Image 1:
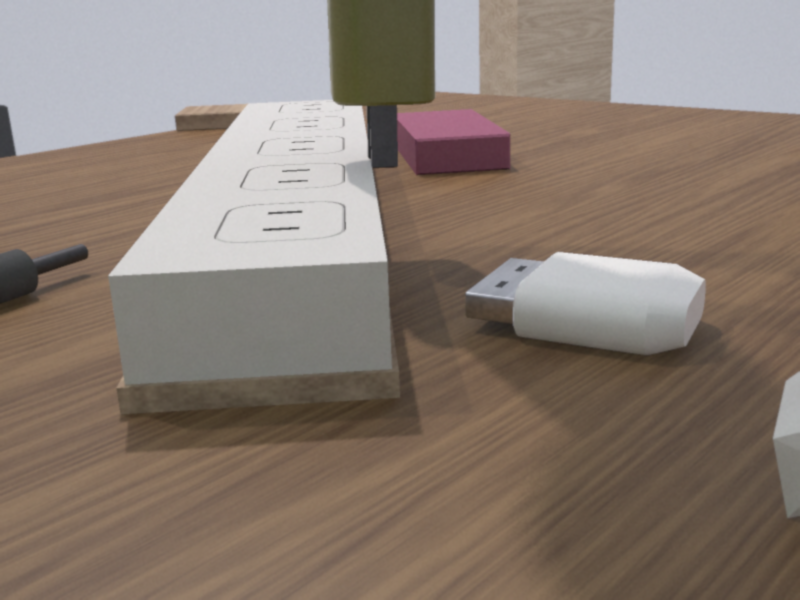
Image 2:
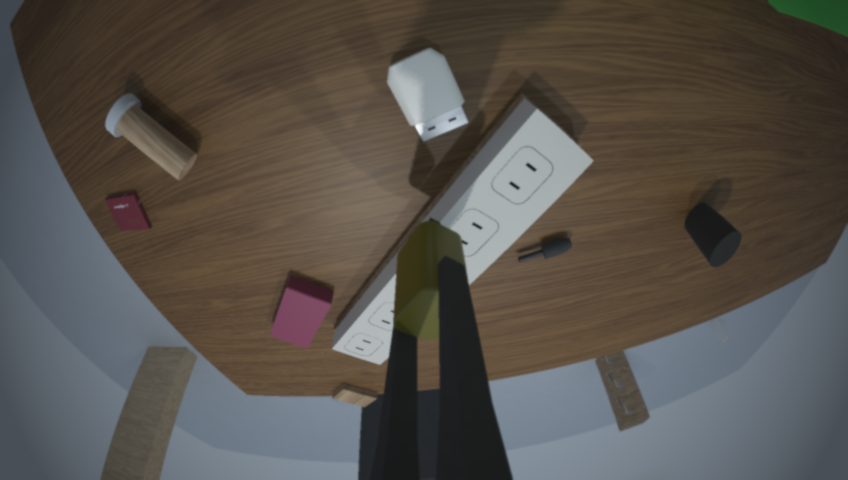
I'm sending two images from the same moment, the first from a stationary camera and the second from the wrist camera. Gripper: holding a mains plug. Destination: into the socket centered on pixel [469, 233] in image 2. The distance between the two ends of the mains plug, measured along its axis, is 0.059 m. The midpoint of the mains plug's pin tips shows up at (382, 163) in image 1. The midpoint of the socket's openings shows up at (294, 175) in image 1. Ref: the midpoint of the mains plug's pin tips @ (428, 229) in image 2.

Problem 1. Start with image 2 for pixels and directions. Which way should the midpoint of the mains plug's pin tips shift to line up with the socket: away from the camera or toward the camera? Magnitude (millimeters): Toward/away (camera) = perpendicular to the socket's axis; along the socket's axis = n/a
Away, 7.9 mm
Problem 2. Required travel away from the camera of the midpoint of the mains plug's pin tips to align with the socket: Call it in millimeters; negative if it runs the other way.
7.9
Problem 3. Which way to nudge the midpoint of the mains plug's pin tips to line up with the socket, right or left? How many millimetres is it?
Right, 21.6 mm
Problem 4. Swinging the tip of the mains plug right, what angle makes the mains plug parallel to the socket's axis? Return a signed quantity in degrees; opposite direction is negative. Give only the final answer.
-1
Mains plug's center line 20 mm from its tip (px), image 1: (380, 79)
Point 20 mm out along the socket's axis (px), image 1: (287, 88)
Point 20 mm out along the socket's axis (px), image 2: (475, 258)
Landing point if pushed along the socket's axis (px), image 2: (428, 228)
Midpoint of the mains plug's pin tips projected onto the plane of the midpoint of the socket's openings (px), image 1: (382, 164)
